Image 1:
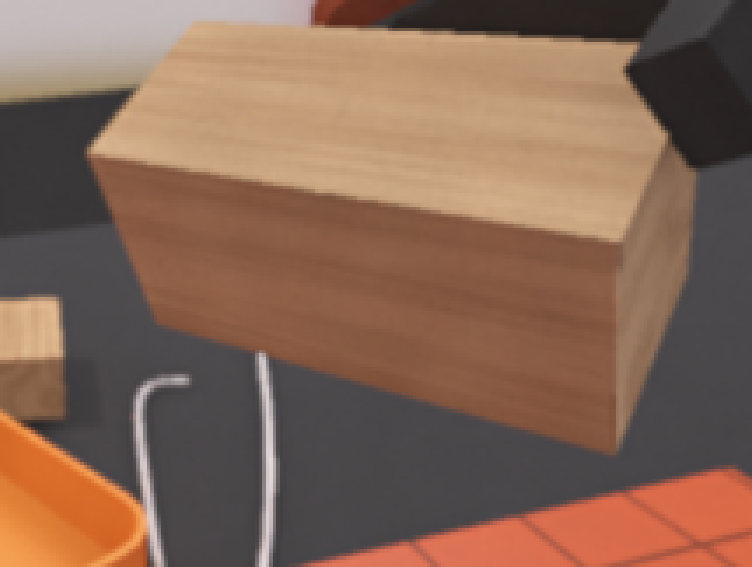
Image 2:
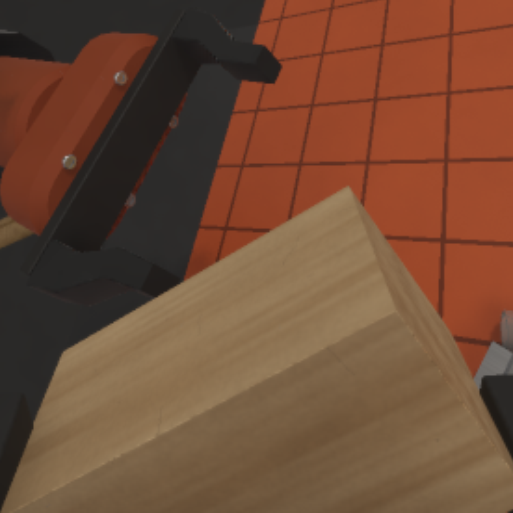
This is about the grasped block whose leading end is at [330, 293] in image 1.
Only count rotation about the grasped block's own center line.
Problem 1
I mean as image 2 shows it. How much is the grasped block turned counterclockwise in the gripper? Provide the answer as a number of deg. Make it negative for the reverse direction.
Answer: 32

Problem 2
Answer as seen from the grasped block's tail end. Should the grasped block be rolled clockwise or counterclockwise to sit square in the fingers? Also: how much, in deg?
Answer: clockwise, 32°

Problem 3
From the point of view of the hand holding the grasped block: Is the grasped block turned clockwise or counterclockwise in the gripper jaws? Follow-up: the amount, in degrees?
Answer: counterclockwise, 32°

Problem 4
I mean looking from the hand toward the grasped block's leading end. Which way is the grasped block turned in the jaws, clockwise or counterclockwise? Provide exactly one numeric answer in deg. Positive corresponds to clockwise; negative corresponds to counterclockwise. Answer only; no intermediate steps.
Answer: -32
